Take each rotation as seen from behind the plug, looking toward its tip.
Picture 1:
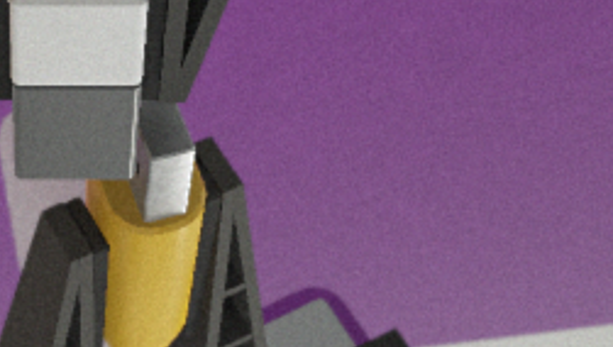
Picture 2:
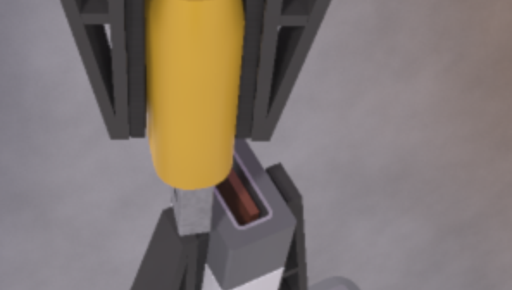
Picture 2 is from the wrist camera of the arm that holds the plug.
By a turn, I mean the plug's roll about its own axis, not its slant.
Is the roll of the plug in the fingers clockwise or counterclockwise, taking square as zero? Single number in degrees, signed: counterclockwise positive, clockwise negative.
+11
